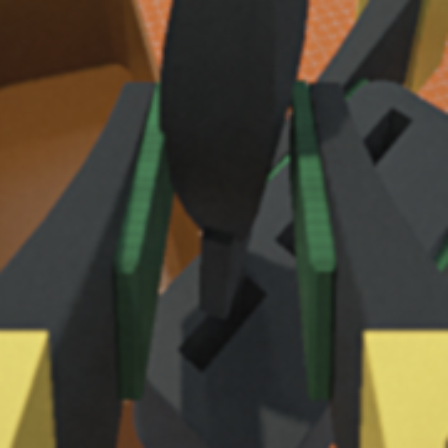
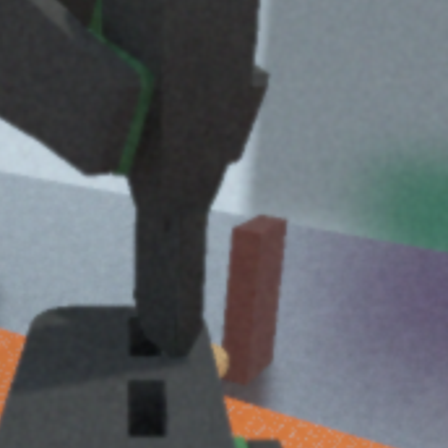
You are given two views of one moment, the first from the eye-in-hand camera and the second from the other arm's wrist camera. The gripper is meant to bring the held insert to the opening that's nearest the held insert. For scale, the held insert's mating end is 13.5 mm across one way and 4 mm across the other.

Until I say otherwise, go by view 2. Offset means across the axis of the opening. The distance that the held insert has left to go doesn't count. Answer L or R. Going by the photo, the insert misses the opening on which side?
R

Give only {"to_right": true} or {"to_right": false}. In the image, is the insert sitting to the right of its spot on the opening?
{"to_right": true}

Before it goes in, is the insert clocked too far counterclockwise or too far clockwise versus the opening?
counterclockwise

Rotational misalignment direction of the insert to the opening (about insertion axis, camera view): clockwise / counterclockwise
counterclockwise

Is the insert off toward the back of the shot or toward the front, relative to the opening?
Toward the front

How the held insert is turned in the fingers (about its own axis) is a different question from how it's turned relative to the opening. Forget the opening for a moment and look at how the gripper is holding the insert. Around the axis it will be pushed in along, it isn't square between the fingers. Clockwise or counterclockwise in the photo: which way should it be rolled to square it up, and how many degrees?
counterclockwise, 15 degrees

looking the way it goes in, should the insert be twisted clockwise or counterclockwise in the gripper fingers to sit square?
counterclockwise
